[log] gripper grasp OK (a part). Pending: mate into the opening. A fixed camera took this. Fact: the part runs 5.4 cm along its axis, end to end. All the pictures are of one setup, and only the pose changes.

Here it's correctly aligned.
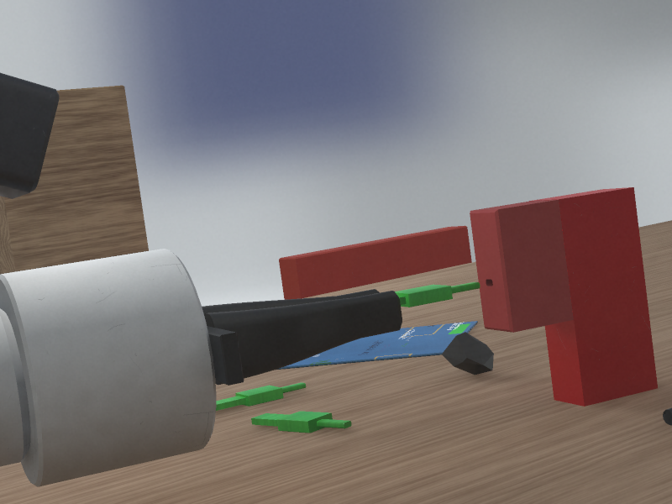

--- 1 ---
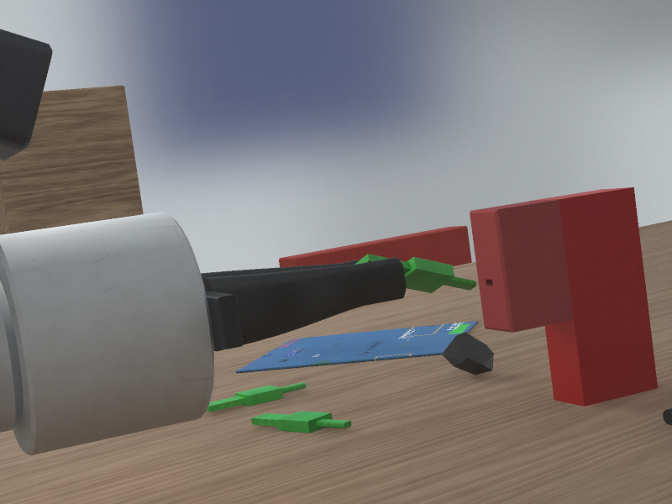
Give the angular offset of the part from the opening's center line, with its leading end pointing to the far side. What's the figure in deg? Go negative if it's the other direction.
12
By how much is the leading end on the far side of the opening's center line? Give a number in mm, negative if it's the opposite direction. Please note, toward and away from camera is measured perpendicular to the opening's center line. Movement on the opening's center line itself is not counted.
-3.4
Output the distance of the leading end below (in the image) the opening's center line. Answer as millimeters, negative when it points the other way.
-0.2
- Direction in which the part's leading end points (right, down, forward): [0.82, 0.17, 0.55]

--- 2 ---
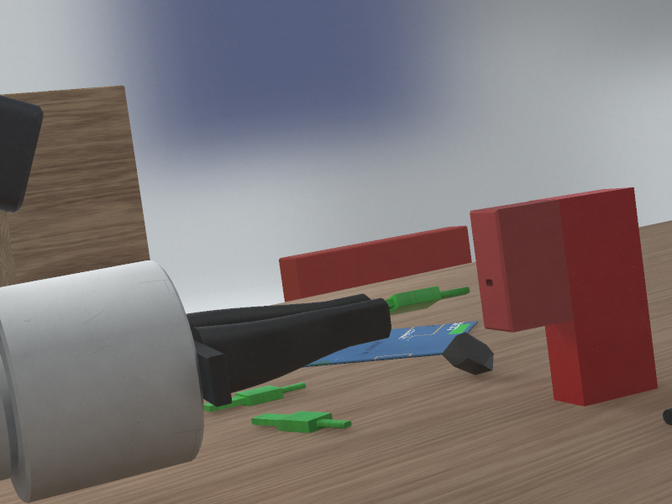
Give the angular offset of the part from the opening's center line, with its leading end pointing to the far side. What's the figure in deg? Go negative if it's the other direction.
0
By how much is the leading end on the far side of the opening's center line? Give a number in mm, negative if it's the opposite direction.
-0.3
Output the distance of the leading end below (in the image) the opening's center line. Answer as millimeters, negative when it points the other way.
1.4
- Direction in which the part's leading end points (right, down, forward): [0.91, -0.15, 0.40]

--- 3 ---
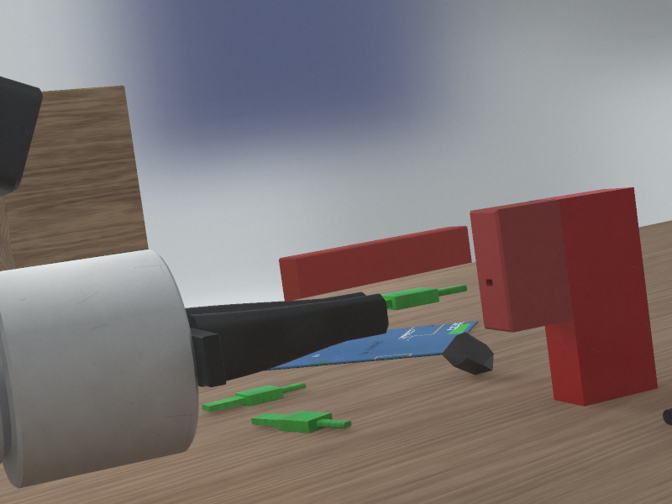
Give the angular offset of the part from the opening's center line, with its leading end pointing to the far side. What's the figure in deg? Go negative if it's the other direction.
0
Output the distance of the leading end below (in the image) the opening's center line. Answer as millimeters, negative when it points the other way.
0.1
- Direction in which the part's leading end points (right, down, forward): [0.90, -0.15, 0.40]

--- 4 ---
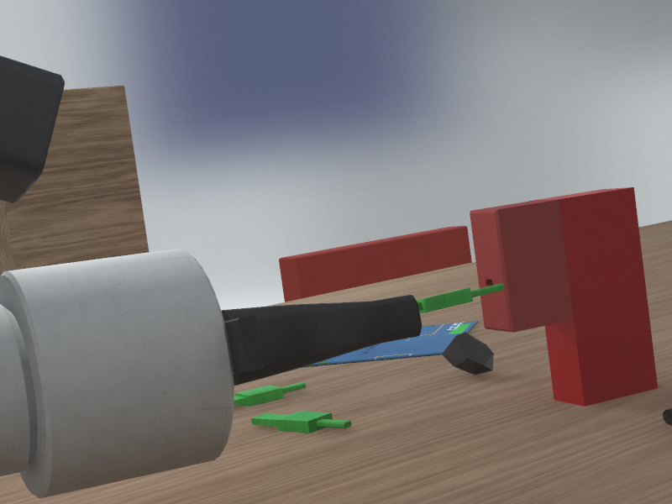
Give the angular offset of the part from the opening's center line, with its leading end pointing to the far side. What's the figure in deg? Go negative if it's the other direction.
-7
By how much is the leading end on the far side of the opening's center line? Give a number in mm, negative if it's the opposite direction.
-23.3
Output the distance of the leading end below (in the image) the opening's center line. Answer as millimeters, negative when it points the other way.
2.5
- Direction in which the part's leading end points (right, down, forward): [0.93, -0.20, 0.29]

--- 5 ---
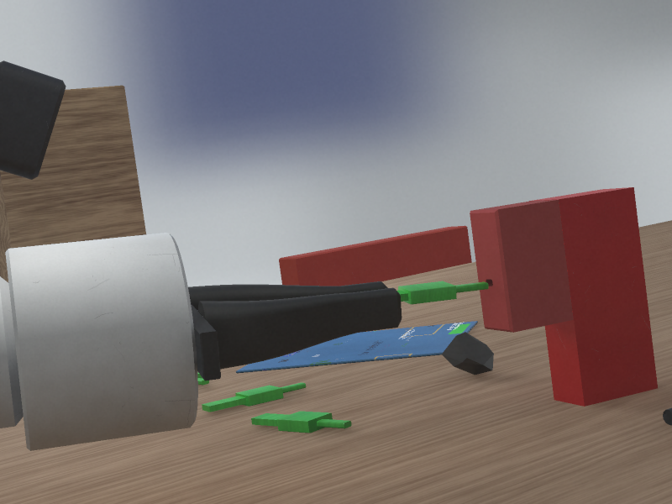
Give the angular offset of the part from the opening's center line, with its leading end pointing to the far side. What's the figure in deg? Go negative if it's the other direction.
-8
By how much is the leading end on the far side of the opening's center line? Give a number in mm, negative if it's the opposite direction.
-0.9
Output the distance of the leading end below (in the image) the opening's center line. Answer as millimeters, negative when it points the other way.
0.8
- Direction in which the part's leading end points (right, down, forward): [0.96, -0.10, 0.27]

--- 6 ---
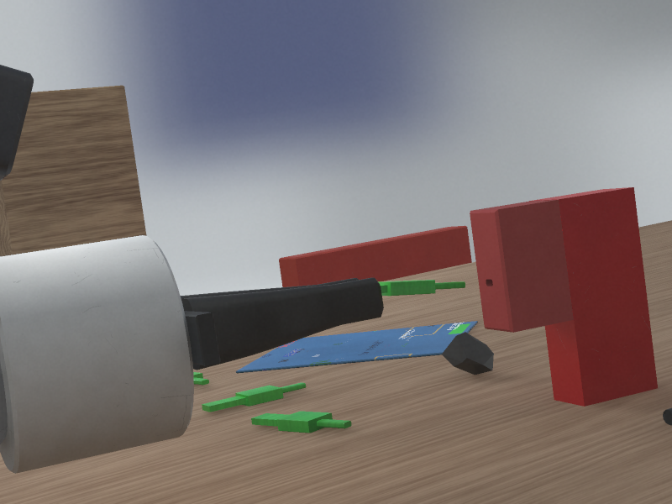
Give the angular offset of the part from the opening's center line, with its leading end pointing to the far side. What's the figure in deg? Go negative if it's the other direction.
-2
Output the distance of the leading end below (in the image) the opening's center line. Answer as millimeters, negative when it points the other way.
-1.2
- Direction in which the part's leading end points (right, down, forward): [0.93, -0.04, 0.36]
